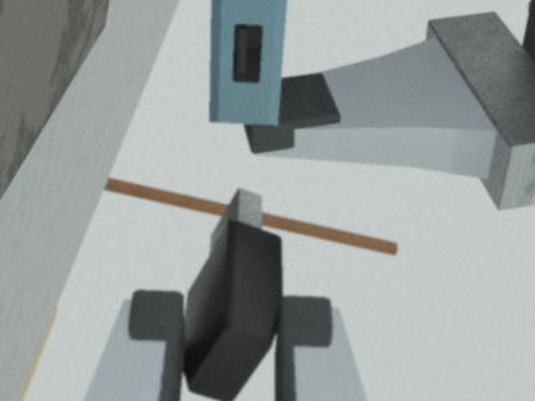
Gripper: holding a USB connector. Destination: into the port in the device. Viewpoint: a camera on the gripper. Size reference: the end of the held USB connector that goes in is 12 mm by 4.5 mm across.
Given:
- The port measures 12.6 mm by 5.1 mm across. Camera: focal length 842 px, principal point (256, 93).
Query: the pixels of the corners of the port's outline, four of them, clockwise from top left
(234, 23), (263, 25), (259, 83), (232, 82)
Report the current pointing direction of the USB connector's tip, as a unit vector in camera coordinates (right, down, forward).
[0.01, -0.54, 0.84]
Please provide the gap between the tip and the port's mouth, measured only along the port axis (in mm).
22.9
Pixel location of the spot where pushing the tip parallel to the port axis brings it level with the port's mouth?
(239, 130)
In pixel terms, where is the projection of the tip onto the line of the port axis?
(244, 135)
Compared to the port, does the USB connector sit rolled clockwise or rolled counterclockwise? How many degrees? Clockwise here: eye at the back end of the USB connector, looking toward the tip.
22° clockwise
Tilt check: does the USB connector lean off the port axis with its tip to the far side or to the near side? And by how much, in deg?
4° to the far side
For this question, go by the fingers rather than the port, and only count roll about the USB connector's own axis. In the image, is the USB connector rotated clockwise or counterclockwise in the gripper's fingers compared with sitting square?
clockwise
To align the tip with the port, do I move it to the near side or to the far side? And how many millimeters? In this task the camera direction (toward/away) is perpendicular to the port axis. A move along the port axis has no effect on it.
17.7 mm to the near side
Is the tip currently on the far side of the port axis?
yes
